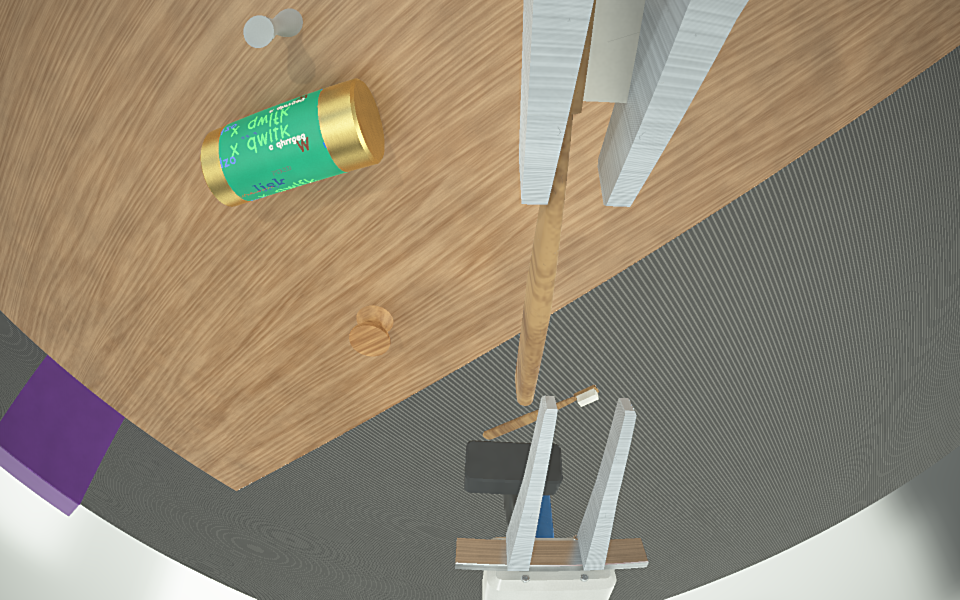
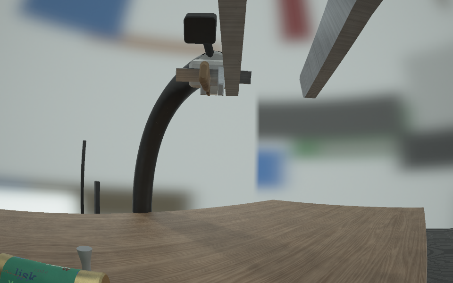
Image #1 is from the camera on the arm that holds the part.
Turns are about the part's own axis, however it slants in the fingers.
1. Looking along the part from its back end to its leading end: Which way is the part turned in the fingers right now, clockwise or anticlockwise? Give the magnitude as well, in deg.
3° anticlockwise
